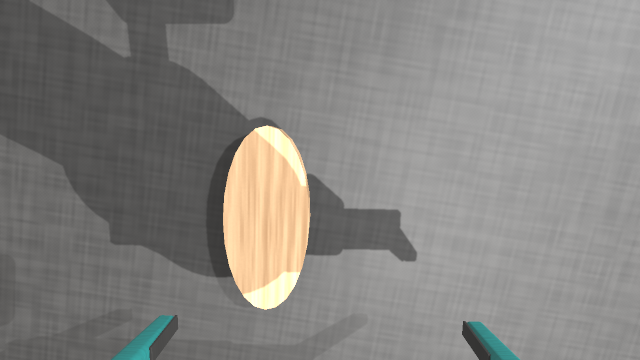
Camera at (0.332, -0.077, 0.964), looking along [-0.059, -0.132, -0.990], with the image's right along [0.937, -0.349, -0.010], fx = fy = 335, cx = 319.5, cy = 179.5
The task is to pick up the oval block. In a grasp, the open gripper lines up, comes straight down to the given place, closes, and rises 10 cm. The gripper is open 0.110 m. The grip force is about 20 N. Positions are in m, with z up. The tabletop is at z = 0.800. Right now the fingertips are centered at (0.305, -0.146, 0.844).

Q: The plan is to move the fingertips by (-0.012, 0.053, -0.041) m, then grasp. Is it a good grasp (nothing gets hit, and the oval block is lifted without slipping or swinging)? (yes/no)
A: yes

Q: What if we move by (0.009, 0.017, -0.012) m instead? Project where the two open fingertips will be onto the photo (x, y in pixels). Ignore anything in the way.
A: (192, 262) and (458, 268)

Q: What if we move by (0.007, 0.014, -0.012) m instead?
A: (191, 270) and (455, 275)

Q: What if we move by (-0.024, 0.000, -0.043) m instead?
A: (170, 290) and (383, 294)
